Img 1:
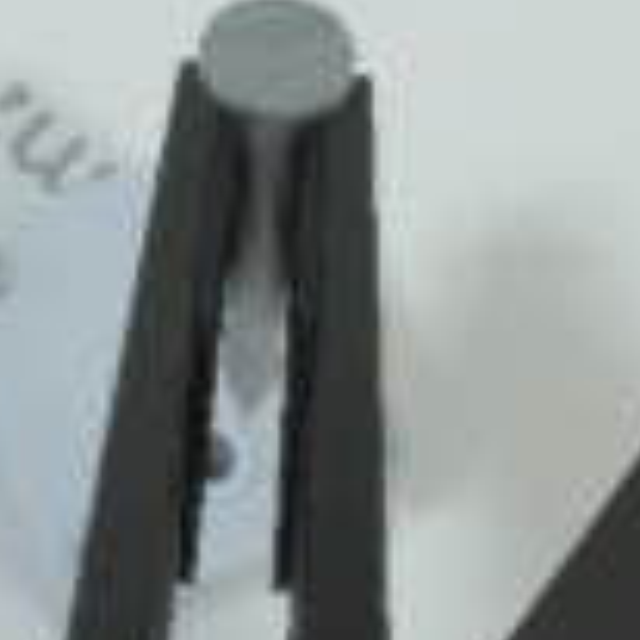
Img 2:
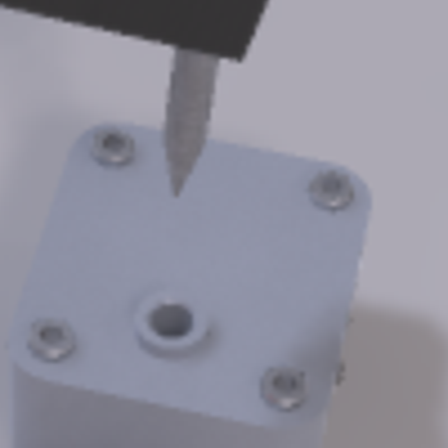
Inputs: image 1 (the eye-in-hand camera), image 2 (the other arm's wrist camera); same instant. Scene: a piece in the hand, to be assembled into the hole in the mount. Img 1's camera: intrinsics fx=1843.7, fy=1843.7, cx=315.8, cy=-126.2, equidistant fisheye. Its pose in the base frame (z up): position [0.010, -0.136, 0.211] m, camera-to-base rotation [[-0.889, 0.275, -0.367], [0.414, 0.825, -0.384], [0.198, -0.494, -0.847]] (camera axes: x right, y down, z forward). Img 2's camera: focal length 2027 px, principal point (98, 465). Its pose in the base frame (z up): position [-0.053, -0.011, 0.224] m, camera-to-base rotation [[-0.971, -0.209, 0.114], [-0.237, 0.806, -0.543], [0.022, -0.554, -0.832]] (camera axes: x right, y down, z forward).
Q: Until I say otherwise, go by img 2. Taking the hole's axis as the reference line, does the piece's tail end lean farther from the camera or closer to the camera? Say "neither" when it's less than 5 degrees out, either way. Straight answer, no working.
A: Farther

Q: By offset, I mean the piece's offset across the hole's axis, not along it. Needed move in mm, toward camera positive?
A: -1 mm
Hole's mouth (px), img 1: (209, 456)
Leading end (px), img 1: (247, 415)
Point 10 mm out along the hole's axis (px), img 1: (224, 435)
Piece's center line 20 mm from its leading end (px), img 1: (257, 291)
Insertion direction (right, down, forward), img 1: [-0.20, 0.49, 0.85]
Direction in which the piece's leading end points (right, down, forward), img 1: [-0.07, 0.73, 0.68]
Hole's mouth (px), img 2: (171, 318)
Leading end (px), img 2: (176, 195)
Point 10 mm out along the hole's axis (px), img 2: (176, 266)
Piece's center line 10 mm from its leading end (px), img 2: (187, 115)
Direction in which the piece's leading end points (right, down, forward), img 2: [-0.10, 0.77, 0.63]
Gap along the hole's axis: 24 mm
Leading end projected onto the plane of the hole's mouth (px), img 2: (165, 324)
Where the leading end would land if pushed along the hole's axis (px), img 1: (208, 467)

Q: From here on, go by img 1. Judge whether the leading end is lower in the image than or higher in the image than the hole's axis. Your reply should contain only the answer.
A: Lower

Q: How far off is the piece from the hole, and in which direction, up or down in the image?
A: 1 mm down
